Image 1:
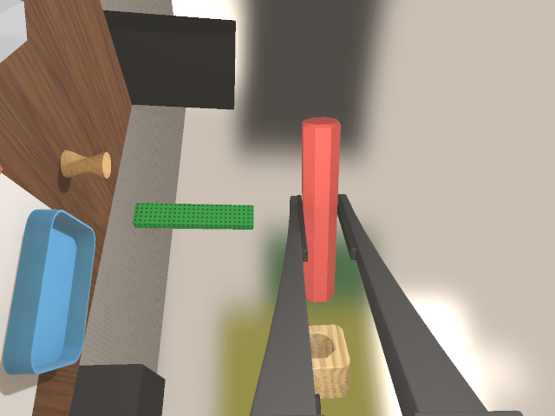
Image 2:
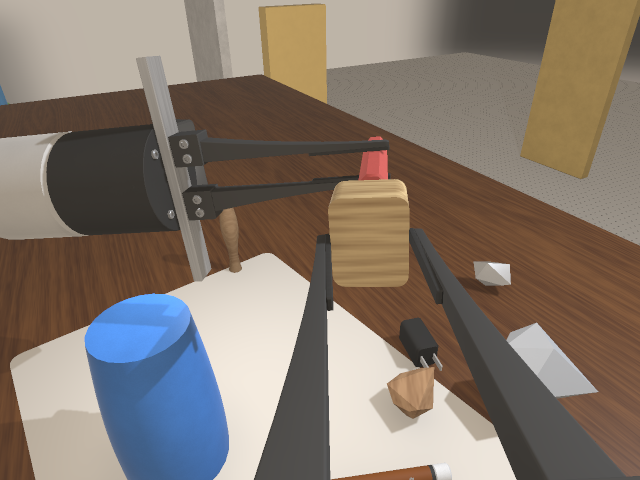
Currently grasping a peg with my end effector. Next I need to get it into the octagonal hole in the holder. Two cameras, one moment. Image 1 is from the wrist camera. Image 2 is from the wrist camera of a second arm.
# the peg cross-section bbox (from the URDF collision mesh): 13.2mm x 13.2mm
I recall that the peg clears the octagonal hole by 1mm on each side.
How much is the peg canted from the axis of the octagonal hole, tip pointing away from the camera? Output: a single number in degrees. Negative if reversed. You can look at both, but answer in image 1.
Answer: 0

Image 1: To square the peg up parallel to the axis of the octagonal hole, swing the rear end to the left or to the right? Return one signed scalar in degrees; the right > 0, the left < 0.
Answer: 0

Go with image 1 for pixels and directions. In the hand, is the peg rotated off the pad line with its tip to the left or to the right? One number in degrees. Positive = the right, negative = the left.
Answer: -1
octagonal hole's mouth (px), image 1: (317, 344)
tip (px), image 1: (318, 294)
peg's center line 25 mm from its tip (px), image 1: (318, 245)
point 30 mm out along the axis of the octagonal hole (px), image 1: (317, 293)
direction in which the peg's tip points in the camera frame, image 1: [0.03, 0.90, 0.43]
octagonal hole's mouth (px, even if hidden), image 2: (371, 213)
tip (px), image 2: (373, 188)
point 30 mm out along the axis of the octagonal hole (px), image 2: (373, 188)
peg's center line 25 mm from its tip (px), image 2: (374, 172)
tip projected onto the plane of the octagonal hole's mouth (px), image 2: (371, 213)
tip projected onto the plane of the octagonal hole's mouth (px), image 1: (317, 344)

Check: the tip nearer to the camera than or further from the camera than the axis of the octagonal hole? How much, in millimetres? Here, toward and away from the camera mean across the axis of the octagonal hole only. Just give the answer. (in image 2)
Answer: 0.0 mm
